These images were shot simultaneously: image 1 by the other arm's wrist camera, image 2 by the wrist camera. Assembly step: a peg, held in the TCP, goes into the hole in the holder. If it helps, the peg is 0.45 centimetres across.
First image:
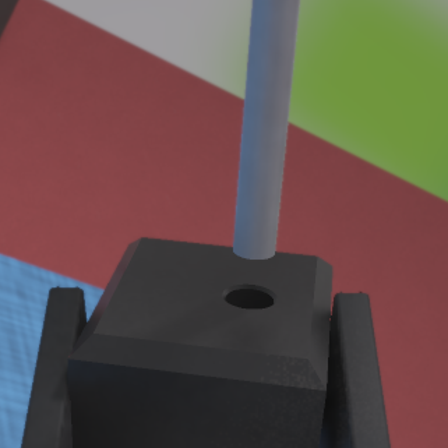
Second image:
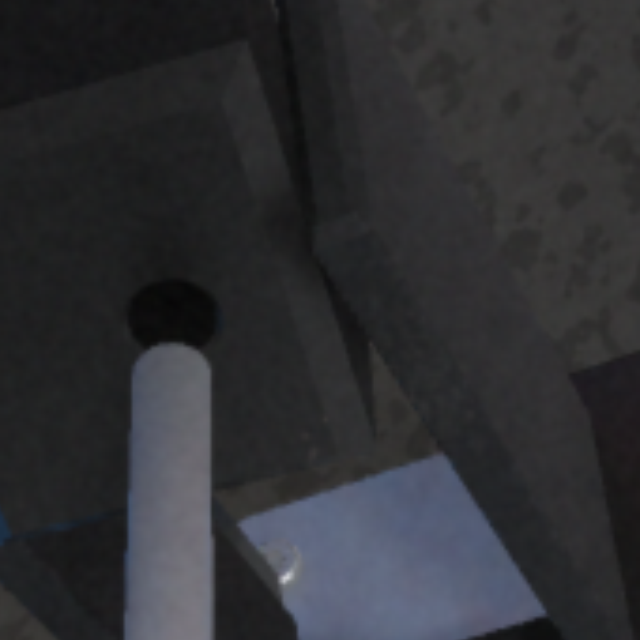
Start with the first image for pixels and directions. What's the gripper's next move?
It's lined up and straight, so slide it straight in.
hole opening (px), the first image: [249, 296]
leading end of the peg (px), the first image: [253, 250]
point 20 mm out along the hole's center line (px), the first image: [266, 114]
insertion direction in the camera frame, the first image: [-0.05, 0.89, 0.46]
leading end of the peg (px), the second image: [171, 376]
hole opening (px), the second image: [172, 322]
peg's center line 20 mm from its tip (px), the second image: [168, 603]
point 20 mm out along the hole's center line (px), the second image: [169, 538]
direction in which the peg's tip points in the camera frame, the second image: [0.01, -0.71, 0.70]
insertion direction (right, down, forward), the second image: [0.01, -0.71, 0.70]
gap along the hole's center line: 5.4 mm
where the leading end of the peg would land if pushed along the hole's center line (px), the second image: [172, 322]
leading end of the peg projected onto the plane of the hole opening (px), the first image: [249, 296]
